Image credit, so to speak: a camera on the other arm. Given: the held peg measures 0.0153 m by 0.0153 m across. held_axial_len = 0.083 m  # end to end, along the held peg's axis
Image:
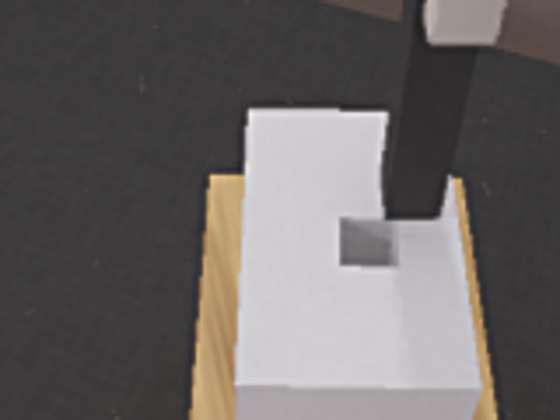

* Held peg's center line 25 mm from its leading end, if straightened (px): [419, 137]

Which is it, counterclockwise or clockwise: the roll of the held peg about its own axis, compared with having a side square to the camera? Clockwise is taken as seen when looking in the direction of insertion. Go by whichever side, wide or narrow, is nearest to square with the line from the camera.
Counterclockwise
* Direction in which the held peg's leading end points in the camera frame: [-0.01, 0.70, 0.71]
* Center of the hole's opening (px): [368, 242]

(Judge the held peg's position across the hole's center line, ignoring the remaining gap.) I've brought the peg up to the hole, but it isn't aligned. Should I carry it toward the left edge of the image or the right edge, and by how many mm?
The left edge, 9 mm

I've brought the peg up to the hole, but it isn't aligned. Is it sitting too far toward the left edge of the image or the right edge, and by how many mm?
The right edge, 9 mm

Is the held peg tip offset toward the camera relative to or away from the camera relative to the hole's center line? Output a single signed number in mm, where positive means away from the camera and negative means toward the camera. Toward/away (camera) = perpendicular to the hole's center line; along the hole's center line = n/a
+16
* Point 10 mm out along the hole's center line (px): [371, 219]
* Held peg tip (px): [409, 196]
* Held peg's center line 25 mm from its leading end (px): [419, 136]
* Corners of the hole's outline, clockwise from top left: [338, 217], [395, 218], [400, 267], [340, 266]
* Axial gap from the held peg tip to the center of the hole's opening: 2 mm
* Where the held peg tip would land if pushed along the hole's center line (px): [408, 201]
